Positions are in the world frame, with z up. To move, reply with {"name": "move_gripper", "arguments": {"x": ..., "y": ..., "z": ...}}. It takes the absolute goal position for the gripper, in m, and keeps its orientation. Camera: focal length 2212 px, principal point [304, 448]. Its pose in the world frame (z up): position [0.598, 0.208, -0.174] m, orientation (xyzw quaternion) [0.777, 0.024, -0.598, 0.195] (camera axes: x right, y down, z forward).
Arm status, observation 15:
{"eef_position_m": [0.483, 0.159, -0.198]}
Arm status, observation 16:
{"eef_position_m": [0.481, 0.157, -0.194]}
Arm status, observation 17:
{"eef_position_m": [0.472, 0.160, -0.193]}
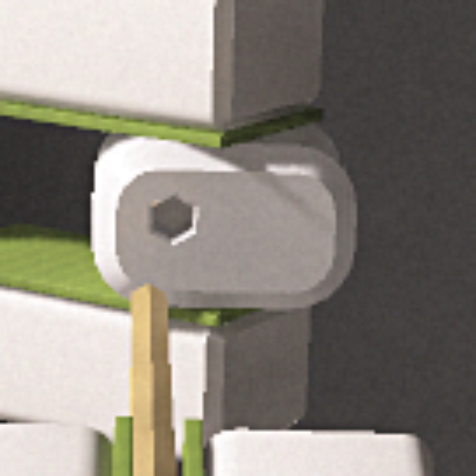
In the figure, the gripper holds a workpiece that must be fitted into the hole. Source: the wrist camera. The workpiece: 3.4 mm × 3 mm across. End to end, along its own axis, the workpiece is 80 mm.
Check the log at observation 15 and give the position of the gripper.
[0.483, 0.159, -0.198]
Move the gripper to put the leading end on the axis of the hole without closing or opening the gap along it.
{"name": "move_gripper", "arguments": {"x": 0.473, "y": 0.165, "z": -0.196}}
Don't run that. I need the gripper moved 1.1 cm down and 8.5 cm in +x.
{"name": "move_gripper", "arguments": {"x": 0.557, "y": 0.160, "z": -0.204}}
